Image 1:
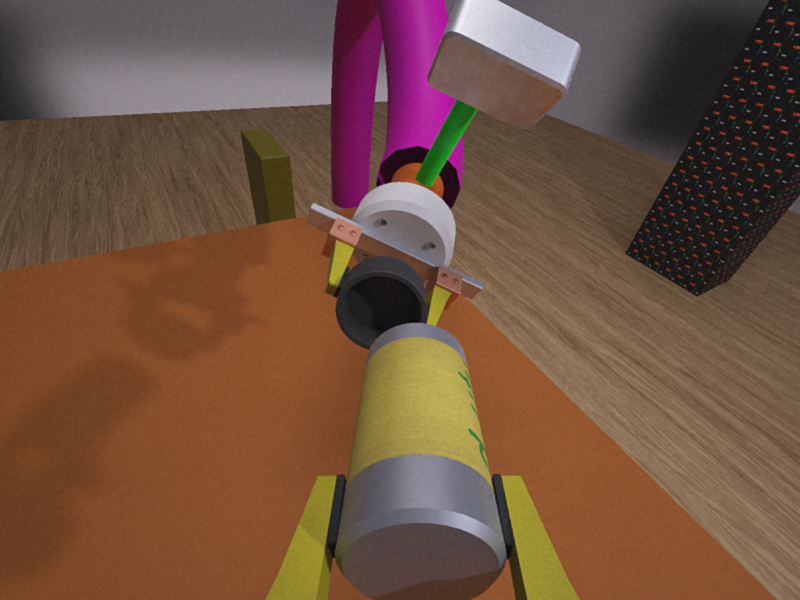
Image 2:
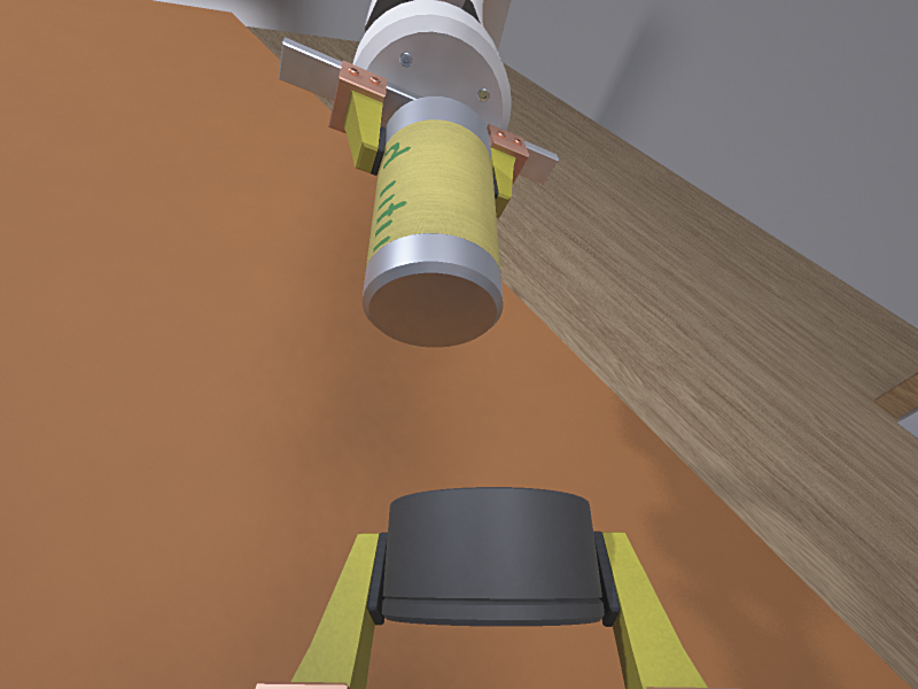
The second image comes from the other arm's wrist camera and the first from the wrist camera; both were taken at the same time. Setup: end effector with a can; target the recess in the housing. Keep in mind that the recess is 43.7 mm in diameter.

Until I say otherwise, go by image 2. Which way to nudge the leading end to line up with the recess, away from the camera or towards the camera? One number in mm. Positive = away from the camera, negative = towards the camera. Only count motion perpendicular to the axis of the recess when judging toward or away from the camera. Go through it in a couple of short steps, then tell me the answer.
Image 2: leading end at (433, 314), recess at (488, 506)
Image 1: leading end at (415, 361), recess at (381, 313)
Let g be the gap along the axis, d the offset away from image 2's camera, and s the offset to the right in image 2
s ≈ -15.1 mm
In image 2 it looks 51.6 mm out along the axis: 0.99 g - 0.15 d - 0.01 s = 51.6
In image 1 it looks 17.7 mm out along the axis: 0.47 g + 0.86 d - 0.21 s = 17.7
Solving: g = 50.4 mm, d = -10.6 mm
=> 10.6
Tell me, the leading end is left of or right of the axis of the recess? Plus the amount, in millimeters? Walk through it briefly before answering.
Leading end at (433, 314), recess at (488, 506)
Gap along the axis ≈ 50.4 mm
Pushed straight in, it lands at (426, 498)
Its miss has a component of 62.3 px left
Scale that way ≈ 4.14 px/mm
Offset = 62.3 / 4.14 = 15.0 mm
=> 15.0 mm left
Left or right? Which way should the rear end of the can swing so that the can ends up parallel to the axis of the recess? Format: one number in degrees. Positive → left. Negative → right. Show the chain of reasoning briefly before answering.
Leading end at (433, 314)
50 mm back along its center line: (435, 196)
If it were straight, that would be at (437, 192)
The difference has a component of 2.3 px left
At about 2.9 px/mm, that's 2.3 / 2.9 = 0.8 mm
Its rear end leans asin(0.8 / 50) = 1° that way, so its leading end points right
=> -1
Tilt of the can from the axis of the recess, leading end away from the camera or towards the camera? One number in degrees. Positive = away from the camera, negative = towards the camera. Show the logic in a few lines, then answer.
Leading end at (433, 314)
50 mm back along its center line: (435, 196)
If it were straight, that would be at (437, 192)
The difference has a component of 4.6 px away from the camera
At about 2.29 px/mm, that's 4.6 / 2.29 = 2.0 mm
Its rear end leans asin(2.0 / 50) = 2° that way, so its leading end points towards the camera
=> -2
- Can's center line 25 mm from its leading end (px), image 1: (416, 405)
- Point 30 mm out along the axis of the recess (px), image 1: (376, 343)
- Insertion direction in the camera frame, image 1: [0.02, -0.44, 0.90]
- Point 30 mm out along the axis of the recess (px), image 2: (485, 395)
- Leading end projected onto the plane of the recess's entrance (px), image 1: (414, 306)
